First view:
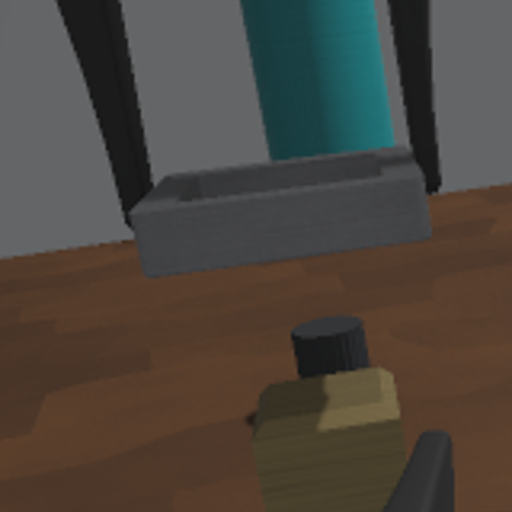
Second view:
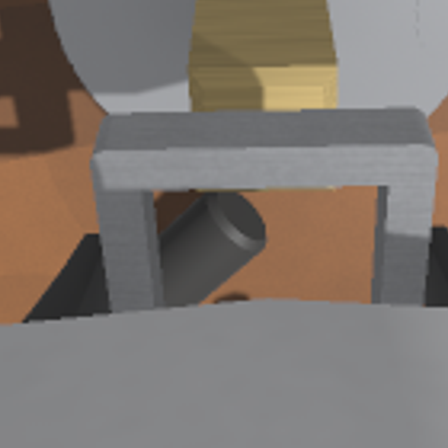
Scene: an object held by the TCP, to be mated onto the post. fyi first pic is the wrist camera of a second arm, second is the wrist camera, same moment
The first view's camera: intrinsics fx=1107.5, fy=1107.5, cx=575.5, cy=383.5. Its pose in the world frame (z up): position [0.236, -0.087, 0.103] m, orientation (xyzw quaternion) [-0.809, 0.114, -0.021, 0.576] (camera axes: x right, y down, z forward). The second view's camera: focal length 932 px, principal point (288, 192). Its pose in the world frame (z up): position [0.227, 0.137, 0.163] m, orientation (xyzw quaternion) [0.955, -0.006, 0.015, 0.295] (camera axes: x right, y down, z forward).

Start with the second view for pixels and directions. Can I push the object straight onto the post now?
Yes. It's lined up and straight, so slide it straight on.
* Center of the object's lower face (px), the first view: (294, 233)
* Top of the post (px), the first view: (324, 392)
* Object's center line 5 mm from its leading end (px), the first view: (288, 197)
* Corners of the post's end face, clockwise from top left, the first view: (269, 384), (378, 367), (383, 401), (263, 421)
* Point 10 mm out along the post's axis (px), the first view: (312, 326)
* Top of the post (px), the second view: (264, 139)
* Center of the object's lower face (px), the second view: (266, 240)
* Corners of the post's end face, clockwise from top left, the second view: (202, 88), (323, 85), (321, 186), (208, 188)
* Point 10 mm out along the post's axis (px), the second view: (265, 178)
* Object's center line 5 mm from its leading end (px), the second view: (267, 266)
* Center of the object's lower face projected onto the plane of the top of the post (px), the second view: (264, 137)
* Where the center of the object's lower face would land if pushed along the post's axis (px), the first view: (324, 392)
